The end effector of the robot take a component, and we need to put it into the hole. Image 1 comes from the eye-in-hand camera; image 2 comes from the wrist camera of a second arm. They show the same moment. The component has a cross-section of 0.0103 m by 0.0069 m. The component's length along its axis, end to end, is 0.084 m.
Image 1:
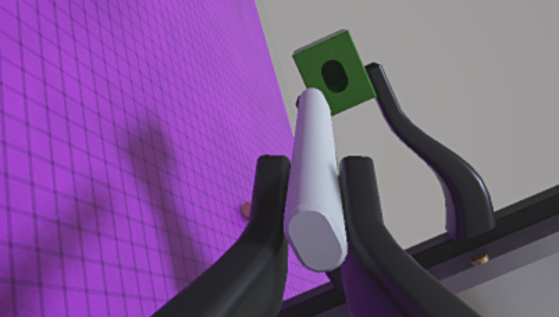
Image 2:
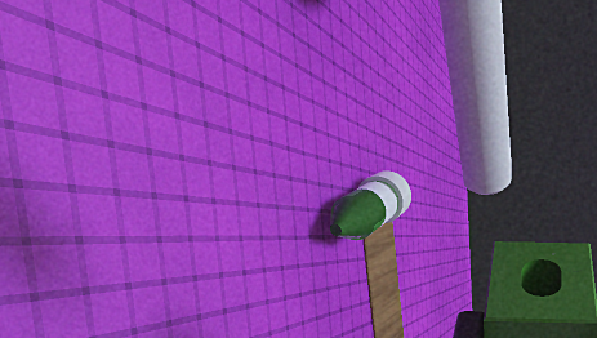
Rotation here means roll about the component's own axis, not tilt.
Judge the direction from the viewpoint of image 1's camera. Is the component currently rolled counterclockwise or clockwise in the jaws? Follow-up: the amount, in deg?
27° counterclockwise
